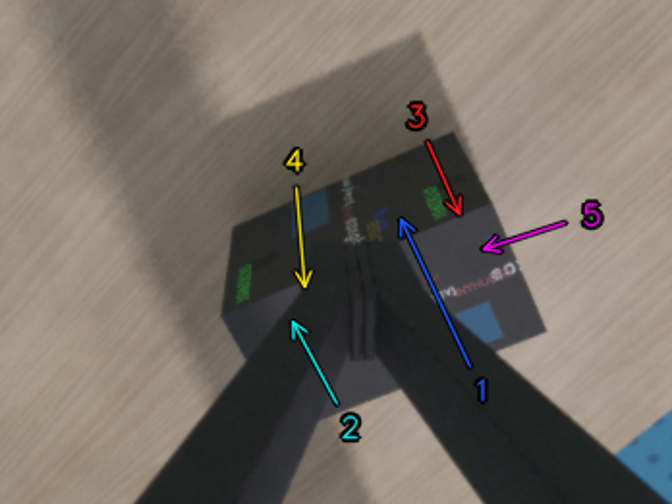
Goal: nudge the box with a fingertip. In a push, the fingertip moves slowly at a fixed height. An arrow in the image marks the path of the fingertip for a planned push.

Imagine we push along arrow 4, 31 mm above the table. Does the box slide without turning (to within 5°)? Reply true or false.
false

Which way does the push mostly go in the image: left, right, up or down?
down

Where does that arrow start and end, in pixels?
From (296, 187) to (304, 286)
